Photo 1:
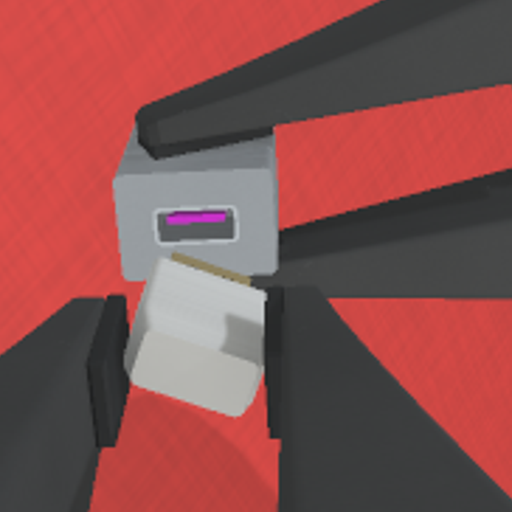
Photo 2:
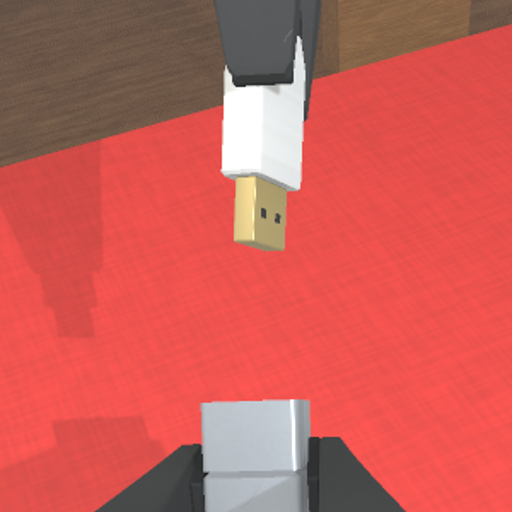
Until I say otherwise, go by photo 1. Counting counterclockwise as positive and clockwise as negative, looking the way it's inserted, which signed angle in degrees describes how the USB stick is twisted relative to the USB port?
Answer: -23°
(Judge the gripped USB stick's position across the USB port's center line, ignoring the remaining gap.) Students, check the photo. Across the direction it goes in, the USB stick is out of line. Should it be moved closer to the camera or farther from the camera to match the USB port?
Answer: Farther
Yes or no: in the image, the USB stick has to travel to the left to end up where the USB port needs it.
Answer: Yes
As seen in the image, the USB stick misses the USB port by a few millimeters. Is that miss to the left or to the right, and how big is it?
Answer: To the right, 3.0 mm
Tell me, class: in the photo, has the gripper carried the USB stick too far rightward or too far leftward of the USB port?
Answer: It has carried it too far rightward.
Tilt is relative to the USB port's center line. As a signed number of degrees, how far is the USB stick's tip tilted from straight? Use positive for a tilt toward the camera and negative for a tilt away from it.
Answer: -5°
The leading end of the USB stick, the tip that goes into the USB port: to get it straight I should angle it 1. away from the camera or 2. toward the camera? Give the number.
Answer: 2
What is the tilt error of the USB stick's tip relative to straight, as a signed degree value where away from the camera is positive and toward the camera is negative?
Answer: +5°
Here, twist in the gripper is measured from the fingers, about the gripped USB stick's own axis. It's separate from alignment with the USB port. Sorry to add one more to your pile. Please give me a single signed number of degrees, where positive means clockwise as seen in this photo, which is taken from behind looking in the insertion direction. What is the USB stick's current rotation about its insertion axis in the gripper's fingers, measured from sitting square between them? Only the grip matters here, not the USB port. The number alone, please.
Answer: 23
